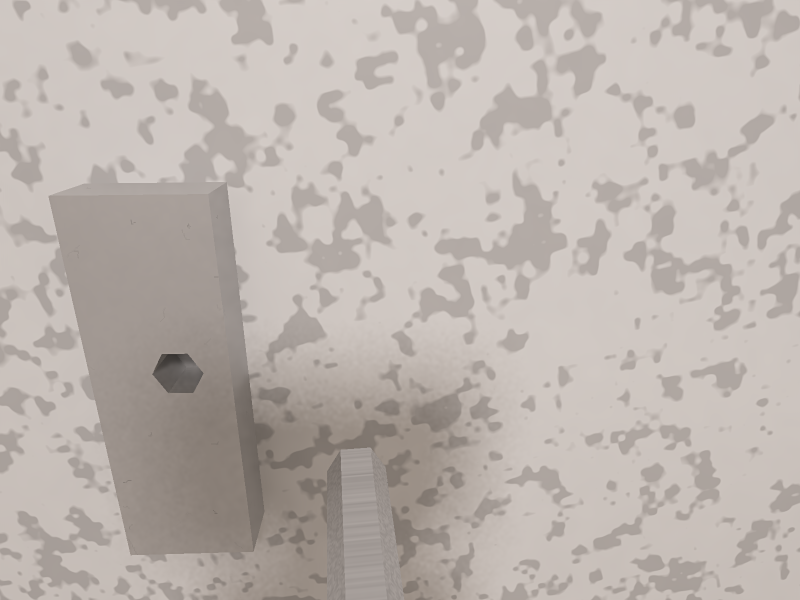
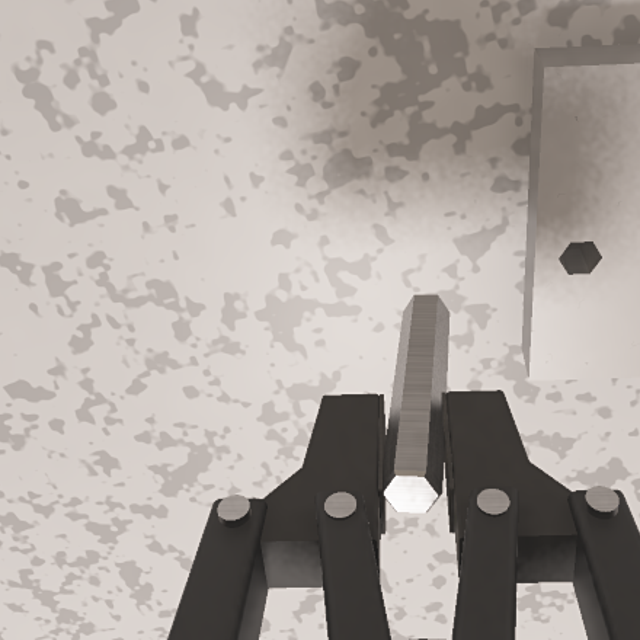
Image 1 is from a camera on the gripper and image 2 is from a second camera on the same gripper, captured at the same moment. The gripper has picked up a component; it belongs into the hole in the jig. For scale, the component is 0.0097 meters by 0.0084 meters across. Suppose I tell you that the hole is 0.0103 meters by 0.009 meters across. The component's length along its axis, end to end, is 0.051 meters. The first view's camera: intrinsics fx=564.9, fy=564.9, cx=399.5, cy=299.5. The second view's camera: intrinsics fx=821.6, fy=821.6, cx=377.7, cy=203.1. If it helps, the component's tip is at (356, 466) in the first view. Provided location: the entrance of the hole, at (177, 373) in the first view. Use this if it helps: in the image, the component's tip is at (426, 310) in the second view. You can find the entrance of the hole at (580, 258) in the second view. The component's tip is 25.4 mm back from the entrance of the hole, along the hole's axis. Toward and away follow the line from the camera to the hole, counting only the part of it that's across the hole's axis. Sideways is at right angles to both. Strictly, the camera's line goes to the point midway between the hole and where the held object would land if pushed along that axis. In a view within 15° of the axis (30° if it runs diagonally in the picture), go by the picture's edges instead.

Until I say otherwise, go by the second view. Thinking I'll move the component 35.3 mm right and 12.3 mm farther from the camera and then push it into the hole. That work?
Not yet. Swing the component's rear end 4° right and 4° farther from the camera, pivoting on its leading end. Then make that move, and slide it straight in.
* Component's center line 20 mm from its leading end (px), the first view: (363, 566)
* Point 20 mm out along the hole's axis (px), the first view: (138, 430)
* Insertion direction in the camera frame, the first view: [-0.03, -0.36, 0.93]
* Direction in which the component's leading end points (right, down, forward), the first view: [-0.12, -0.40, 0.91]
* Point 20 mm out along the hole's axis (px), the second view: (599, 307)
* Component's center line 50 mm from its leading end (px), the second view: (410, 489)
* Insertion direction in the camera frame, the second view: [0.01, -0.47, 0.88]
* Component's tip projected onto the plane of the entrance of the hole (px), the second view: (422, 247)
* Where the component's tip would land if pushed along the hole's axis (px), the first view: (361, 389)

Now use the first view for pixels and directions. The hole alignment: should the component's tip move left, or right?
Left

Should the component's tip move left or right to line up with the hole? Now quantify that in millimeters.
Left, 36.0 mm
